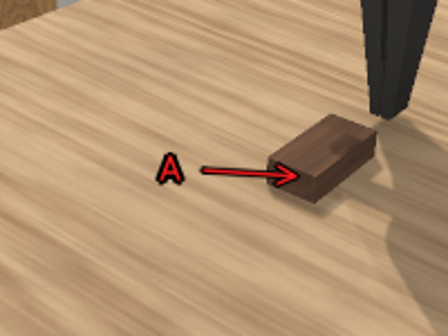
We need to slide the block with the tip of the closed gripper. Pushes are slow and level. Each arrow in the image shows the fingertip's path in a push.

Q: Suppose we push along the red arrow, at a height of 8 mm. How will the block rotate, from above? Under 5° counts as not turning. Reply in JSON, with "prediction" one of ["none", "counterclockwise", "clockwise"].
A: {"prediction": "counterclockwise"}
